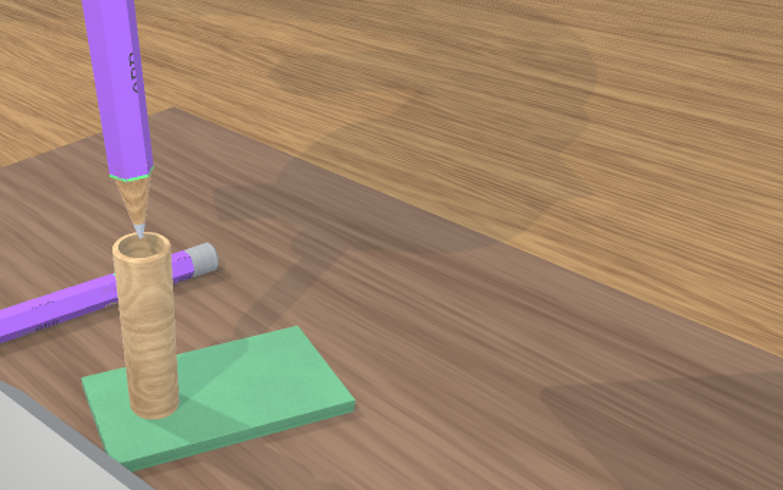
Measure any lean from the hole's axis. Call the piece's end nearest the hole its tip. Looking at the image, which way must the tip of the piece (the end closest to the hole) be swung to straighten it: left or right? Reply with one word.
left
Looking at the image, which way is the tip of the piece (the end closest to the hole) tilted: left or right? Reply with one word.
right
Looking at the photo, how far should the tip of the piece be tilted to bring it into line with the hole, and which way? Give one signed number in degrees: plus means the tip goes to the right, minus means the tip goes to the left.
-3°
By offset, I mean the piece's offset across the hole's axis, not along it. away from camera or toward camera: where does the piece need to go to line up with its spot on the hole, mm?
toward camera, 2.0 mm
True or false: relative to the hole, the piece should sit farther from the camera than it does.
False
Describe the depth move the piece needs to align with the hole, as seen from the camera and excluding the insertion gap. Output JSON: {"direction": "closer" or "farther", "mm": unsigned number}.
{"direction": "closer", "mm": 2.0}
